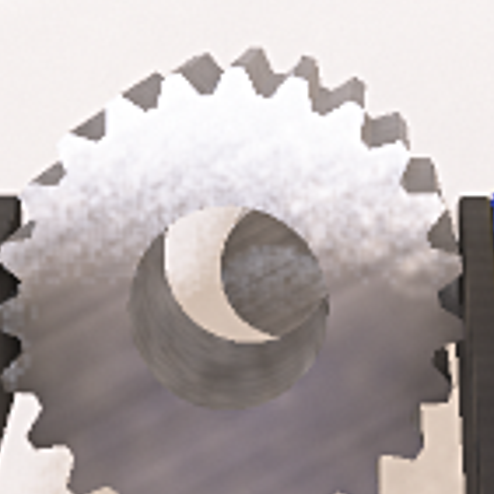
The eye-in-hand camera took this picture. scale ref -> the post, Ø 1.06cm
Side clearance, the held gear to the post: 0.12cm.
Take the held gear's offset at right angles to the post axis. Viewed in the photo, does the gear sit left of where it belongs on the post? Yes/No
Yes
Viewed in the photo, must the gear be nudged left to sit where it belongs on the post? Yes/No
No
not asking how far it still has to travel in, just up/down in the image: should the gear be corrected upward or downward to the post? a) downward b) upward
a
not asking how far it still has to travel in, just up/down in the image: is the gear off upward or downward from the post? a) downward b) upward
b
